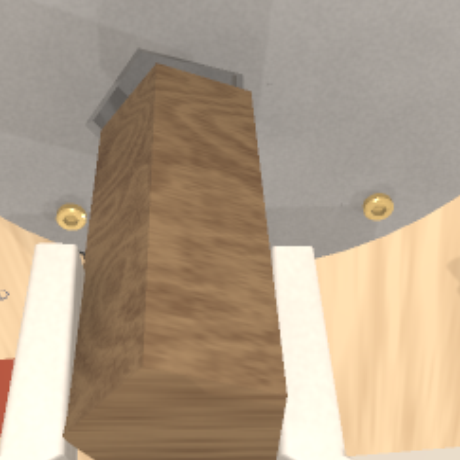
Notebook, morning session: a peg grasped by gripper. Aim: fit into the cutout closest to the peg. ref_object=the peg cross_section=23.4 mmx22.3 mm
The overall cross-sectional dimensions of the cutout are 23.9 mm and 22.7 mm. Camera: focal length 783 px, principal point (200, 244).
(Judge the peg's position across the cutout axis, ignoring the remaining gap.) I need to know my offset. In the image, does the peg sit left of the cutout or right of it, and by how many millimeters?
Right of it, 1.6 mm
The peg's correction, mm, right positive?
-1.6 mm
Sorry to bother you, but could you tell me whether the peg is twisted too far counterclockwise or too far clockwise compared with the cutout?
Clockwise
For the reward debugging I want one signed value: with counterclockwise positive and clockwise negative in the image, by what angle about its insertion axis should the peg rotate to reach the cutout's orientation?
3°
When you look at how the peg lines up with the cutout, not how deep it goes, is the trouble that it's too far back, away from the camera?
No
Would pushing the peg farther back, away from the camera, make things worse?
No
